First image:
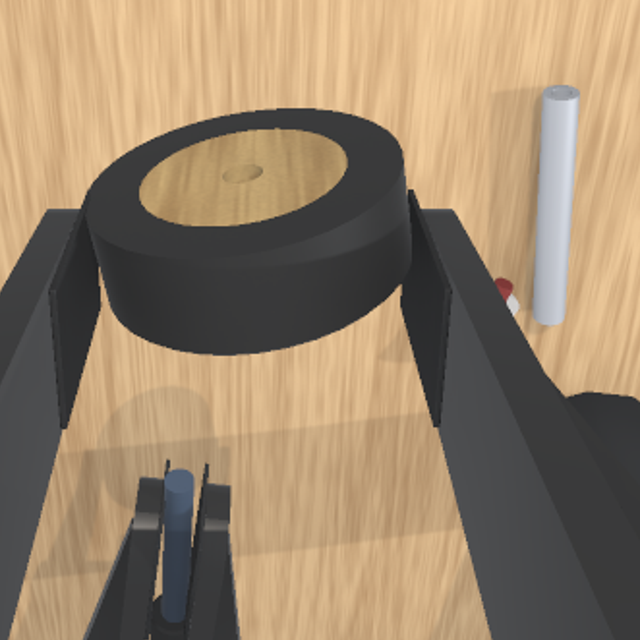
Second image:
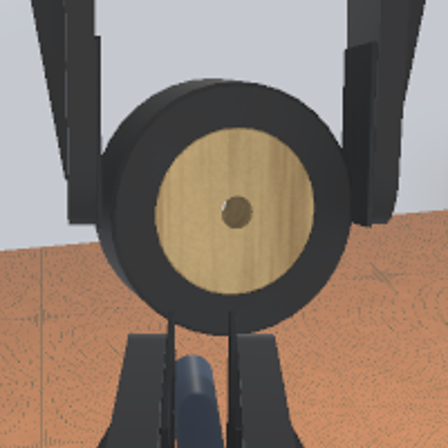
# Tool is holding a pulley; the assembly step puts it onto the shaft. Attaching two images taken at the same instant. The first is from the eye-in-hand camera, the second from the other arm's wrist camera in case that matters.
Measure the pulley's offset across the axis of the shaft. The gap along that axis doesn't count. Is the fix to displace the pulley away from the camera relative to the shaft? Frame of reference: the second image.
Yes

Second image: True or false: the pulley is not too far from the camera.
True

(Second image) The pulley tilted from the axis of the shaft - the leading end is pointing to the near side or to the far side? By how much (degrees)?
6° to the near side

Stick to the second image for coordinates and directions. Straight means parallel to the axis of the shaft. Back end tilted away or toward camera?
away

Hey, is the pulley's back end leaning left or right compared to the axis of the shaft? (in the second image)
Left

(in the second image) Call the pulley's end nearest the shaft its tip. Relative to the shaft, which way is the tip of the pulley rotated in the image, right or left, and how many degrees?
Right, 15 degrees
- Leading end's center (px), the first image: [259, 265]
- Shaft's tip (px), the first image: [179, 480]
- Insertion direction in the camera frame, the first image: [-0.08, 0.80, 0.60]
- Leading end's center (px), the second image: [237, 212]
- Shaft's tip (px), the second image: [191, 373]
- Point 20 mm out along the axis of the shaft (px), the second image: [184, 318]
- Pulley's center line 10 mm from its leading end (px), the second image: [220, 205]
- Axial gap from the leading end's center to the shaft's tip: 59.5 mm
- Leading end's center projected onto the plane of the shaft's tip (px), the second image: [275, 342]
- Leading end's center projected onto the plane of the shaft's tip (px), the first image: [238, 503]
